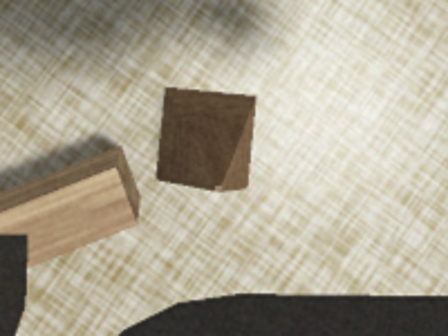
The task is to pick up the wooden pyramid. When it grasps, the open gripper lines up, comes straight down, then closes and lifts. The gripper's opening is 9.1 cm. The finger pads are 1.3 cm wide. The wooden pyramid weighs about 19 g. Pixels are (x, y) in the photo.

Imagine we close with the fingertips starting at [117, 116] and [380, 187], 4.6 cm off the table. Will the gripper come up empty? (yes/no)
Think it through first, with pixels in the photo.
Way in: clear.
The fingers overlap it by 1.6 cm from their tips.
Width at the pads: 1.2 cm
Once gripped, the pads press on it about 15° from head-on.
Weight: about 19 g
Center of mass: [208, 148], 0.4 cm horizontally from the middle of where it's gripped
The pads can hold that.
Answer: no
